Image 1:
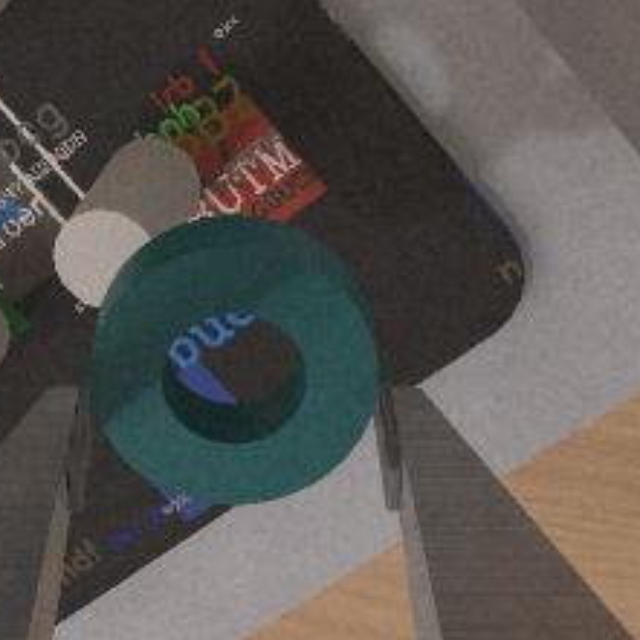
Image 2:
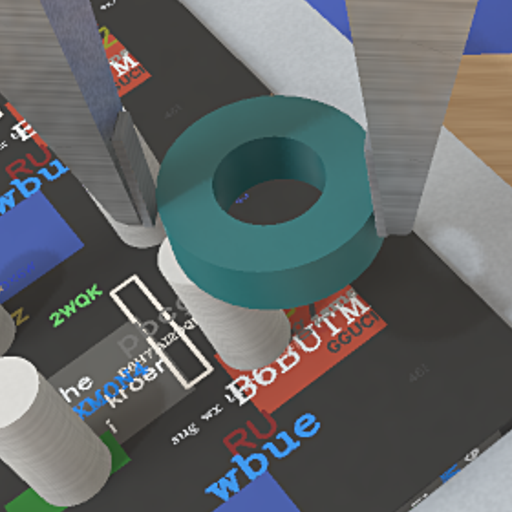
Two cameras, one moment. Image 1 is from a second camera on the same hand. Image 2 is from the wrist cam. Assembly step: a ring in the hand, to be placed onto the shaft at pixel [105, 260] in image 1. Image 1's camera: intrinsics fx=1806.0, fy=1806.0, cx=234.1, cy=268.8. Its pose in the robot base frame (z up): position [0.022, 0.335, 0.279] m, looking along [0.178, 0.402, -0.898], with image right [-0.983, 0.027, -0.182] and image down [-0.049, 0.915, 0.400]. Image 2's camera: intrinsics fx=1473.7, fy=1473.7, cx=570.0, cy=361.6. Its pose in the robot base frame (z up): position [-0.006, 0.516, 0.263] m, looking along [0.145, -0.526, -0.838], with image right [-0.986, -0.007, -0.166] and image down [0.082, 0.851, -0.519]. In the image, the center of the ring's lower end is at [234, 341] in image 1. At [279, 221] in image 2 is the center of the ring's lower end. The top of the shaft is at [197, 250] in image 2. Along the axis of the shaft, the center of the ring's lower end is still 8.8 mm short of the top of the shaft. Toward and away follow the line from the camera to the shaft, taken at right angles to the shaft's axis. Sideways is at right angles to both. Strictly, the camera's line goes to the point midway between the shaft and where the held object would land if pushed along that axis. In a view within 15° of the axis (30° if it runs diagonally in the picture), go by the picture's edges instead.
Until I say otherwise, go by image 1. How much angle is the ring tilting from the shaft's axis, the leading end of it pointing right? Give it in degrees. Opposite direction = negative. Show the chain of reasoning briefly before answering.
Leading end at [234, 341]
10 mm back along its center line: [234, 391]
If it were straight, that would be at [213, 391]
The difference has a component of 18.3 px right
At about 11.34 px/mm, that's 18.3 / 11.34 = 1.6 mm
Its back end leans asin(1.6 / 10) = 9° that way, so its leading end points left
Answer: -9
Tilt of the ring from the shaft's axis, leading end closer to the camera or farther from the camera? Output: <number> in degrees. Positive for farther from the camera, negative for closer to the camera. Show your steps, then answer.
Leading end at [234, 341]
10 mm back along its center line: [234, 391]
If it were straight, that would be at [213, 391]
The difference has a component of 8.3 px closer to the camera
At about 9.89 px/mm, that's 8.3 / 9.89 = 0.8 mm
Its back end leans asin(0.8 / 10) = 5° that way, so its leading end points farther from the camera
Answer: +5
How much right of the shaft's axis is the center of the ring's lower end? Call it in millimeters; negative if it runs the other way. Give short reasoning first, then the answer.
Leading end at [234, 341], shaft at [105, 260]
Gap along the axis ≈ 8.8 mm
Pushed straight on, it lands at [250, 302]
Its miss has a component of 148.2 px right
Scale that way ≈ 10.23 px/mm
Offset = 148.2 / 10.23 = 14.5 mm
Answer: +14.5
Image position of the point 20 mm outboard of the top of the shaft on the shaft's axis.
[49, 349]
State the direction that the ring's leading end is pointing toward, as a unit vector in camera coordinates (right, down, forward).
[0.00, -0.40, 0.92]
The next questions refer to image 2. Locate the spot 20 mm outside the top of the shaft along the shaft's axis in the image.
[132, 149]
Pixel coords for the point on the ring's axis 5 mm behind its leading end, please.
[273, 195]
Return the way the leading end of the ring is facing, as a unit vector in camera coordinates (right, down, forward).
[-0.02, 0.53, 0.85]
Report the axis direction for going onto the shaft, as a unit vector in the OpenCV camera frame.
[0.17, 0.52, 0.84]
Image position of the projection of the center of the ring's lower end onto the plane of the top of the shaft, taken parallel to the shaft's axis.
[303, 263]
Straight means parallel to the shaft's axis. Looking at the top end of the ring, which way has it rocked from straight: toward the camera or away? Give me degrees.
Toward the camera, 5°
